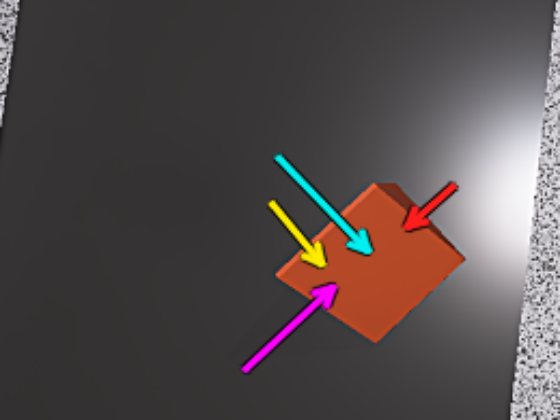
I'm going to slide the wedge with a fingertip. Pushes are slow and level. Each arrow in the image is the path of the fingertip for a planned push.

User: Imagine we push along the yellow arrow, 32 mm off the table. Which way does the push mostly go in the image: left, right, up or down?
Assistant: down

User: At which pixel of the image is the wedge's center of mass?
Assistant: (368, 253)

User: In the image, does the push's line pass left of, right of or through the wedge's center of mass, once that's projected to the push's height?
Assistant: Left of it

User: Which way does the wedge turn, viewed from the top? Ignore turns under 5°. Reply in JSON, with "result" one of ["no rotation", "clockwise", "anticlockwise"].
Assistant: {"result": "anticlockwise"}
